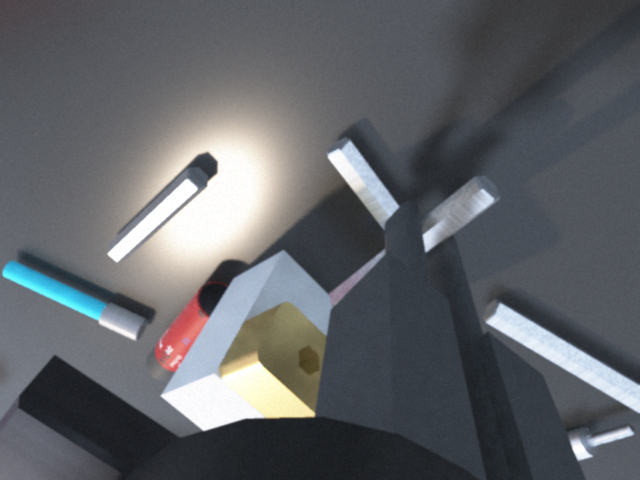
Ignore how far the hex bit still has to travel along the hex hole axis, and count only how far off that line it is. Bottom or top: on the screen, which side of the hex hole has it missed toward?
top
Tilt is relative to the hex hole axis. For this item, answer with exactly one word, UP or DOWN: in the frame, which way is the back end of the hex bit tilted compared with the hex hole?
UP
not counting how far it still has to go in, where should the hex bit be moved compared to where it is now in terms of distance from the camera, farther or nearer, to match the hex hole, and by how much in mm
nearer, 20.0 mm
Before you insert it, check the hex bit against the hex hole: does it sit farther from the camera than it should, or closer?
Farther
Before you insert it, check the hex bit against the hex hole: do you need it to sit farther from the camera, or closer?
Closer
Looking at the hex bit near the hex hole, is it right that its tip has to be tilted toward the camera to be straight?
Yes
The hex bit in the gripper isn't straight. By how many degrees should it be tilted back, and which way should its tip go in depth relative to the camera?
2°, tip toward the camera
